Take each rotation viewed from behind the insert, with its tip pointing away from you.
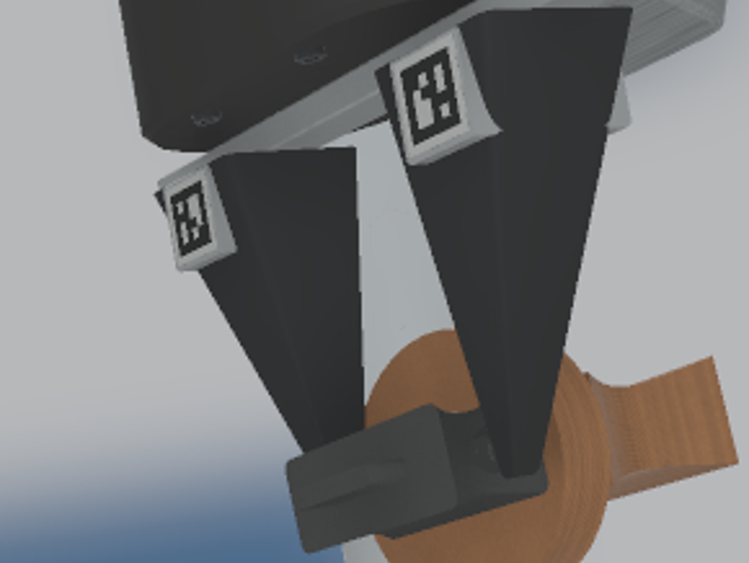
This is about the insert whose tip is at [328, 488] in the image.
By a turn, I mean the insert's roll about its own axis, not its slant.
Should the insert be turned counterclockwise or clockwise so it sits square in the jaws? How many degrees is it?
counterclockwise, 5°
